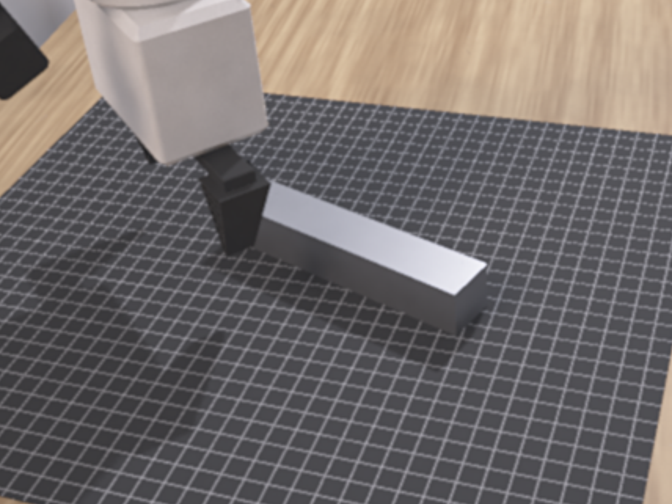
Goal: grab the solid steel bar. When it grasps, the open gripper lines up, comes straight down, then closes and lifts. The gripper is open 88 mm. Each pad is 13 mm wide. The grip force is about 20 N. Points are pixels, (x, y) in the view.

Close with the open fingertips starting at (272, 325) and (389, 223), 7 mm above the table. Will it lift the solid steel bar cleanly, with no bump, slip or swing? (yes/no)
yes
